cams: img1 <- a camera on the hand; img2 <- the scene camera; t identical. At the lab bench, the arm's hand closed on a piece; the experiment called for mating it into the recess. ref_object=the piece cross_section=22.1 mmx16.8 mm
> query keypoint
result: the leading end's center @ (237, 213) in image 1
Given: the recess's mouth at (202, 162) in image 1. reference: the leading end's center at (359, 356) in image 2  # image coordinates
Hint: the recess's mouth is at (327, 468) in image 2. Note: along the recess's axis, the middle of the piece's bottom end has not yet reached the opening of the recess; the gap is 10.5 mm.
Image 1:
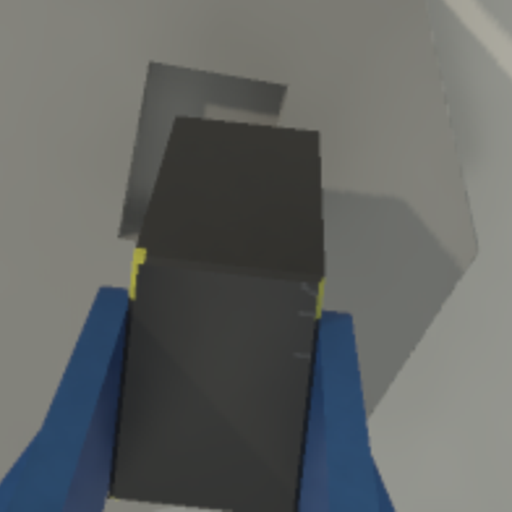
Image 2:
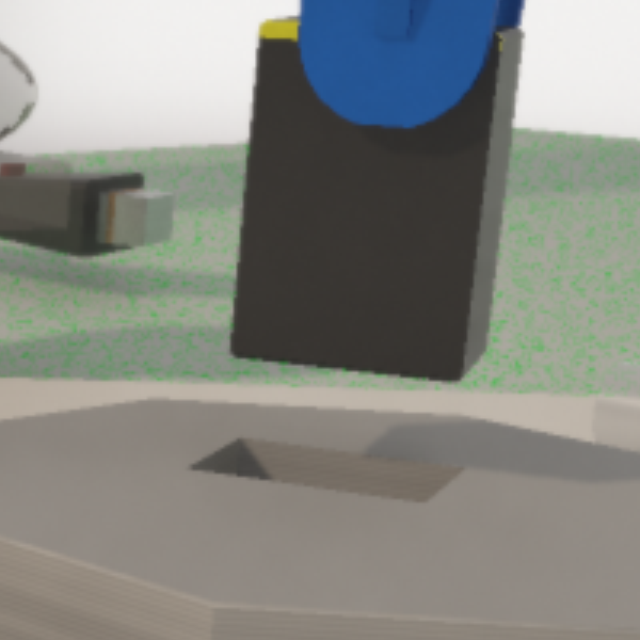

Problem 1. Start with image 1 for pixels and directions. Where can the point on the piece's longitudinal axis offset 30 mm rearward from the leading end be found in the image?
(217, 375)
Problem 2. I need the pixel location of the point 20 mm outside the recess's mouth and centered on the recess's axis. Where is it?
(188, 240)
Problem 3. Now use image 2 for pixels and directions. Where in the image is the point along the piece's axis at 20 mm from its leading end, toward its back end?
(380, 153)
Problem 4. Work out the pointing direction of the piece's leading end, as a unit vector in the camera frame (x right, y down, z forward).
[-0.04, 0.96, 0.26]
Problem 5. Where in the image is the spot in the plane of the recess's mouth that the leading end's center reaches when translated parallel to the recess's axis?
(348, 460)
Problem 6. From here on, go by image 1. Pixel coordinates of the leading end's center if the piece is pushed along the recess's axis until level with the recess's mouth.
(241, 174)
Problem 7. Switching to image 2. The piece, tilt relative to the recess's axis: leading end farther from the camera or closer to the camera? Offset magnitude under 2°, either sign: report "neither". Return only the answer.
neither
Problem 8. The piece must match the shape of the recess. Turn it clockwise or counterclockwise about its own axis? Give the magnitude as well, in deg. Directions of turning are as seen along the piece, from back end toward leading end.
Clockwise, 4°
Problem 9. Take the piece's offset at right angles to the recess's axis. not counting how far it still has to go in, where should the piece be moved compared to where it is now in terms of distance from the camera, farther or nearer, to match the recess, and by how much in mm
nearer, 4.8 mm
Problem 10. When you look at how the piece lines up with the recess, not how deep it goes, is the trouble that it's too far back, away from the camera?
Yes
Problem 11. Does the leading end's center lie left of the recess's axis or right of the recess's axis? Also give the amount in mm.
Right, 2.0 mm
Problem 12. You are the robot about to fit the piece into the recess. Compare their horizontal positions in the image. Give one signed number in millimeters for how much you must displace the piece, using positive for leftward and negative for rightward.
+2.0 mm
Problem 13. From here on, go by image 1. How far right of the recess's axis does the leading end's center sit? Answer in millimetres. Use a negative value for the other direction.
5.1
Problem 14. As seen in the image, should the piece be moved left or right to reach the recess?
Left
